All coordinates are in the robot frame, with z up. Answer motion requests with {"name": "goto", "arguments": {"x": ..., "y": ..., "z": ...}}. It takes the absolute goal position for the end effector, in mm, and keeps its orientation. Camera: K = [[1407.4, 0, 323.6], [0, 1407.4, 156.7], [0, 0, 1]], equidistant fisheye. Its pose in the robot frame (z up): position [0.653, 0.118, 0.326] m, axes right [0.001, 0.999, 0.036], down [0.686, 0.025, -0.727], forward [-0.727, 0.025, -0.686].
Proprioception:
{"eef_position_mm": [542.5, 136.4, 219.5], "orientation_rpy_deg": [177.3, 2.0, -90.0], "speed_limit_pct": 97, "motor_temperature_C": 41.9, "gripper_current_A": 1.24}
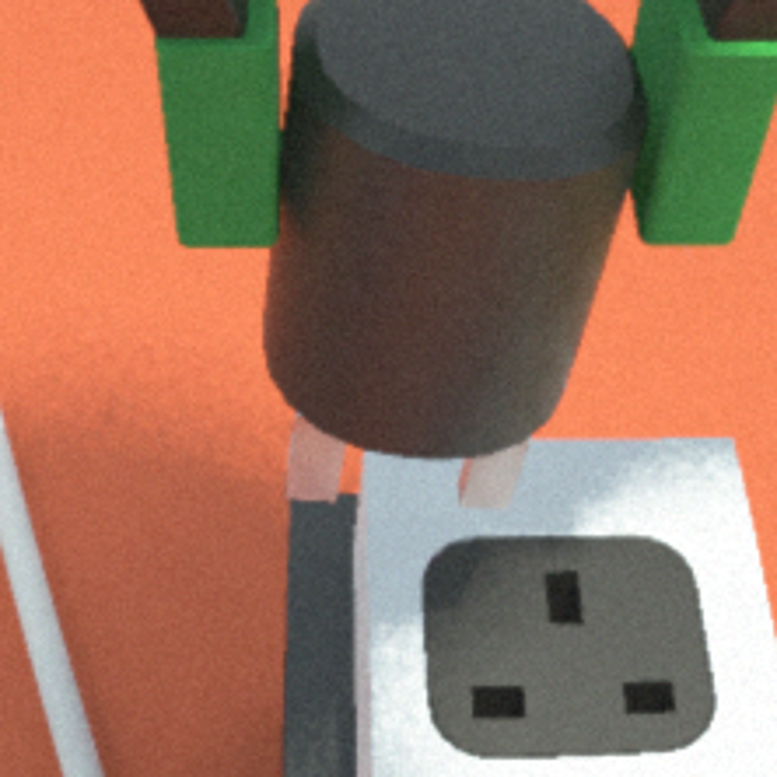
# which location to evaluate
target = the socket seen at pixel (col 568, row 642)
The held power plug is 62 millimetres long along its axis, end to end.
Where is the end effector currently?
[542.5, 136.4, 219.5]

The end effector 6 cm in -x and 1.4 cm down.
{"name": "goto", "arguments": {"x": 482.5, "y": 136.4, "z": 205.5}}

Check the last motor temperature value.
41.9 C

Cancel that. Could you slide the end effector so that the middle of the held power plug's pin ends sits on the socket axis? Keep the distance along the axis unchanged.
{"name": "goto", "arguments": {"x": 556.5, "y": 164.0, "z": 219.5}}
